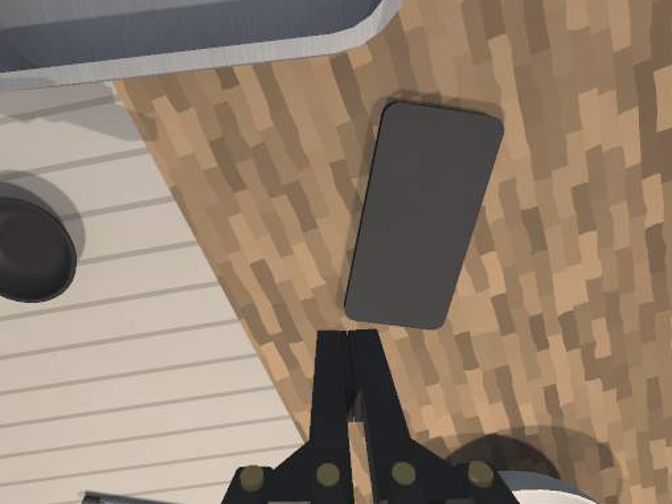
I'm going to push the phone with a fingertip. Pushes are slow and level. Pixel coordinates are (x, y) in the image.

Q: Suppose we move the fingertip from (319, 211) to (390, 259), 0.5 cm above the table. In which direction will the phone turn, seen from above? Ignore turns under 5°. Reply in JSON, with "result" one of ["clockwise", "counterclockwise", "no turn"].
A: {"result": "counterclockwise"}

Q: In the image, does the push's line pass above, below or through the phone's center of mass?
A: Below it

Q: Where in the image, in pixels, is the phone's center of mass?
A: (415, 226)
